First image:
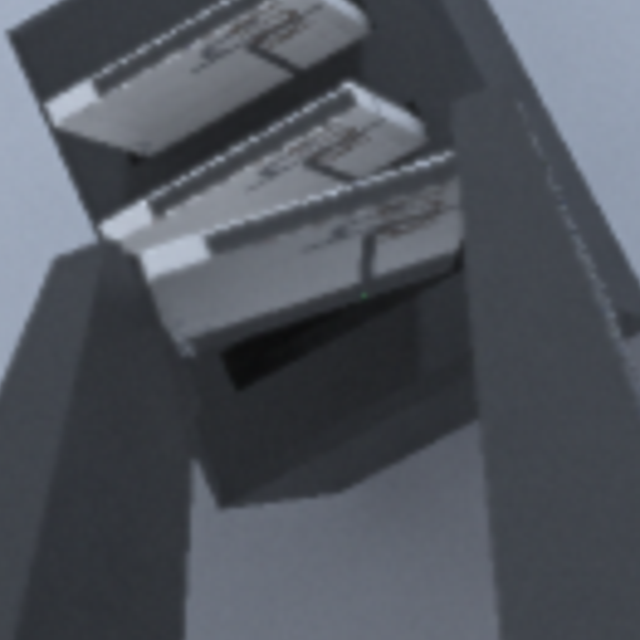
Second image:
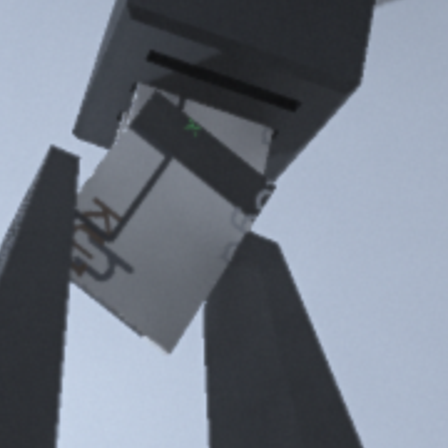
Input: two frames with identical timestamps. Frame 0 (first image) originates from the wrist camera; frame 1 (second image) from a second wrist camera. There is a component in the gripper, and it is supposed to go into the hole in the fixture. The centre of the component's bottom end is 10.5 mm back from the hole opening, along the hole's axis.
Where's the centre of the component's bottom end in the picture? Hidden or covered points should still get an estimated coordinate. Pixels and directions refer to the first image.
[310, 302]
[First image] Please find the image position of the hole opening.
[353, 304]
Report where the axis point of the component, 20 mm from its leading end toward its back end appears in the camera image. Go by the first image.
[310, 250]
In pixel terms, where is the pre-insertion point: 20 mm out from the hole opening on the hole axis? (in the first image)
[286, 292]
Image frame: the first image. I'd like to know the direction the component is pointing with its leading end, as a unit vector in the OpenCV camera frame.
[0.00, 0.37, 0.93]
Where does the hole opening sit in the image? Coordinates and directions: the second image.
[223, 81]
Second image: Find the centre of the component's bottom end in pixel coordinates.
[214, 139]
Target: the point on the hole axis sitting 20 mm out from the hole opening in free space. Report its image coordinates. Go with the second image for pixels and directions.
[195, 191]
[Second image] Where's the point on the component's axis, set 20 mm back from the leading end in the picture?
[146, 237]
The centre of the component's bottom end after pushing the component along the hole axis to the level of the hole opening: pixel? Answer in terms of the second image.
[228, 83]
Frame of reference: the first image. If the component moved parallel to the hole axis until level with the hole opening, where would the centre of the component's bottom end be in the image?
[344, 308]
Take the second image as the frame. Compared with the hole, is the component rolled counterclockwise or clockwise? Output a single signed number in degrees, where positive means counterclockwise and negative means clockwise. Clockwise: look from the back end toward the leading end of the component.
-8
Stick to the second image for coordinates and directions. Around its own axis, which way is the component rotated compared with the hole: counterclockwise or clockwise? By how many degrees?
8° clockwise
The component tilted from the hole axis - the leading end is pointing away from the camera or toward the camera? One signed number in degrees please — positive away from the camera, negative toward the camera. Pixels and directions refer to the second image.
3
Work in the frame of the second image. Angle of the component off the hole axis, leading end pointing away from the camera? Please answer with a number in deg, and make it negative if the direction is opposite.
3
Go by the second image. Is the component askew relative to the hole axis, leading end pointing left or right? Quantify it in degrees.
18° right
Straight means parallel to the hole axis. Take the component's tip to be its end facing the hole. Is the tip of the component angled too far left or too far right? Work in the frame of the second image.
Too far right
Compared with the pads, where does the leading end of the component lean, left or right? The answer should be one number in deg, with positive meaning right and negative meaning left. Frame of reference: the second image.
16
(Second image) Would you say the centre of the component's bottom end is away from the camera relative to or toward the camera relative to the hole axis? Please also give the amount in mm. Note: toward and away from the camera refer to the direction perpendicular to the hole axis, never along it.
0.2 mm away
